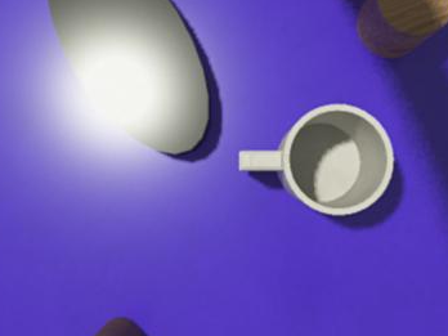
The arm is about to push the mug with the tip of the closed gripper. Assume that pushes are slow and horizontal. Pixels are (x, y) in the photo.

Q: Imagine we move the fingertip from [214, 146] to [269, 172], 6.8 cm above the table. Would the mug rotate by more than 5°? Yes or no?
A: Yes
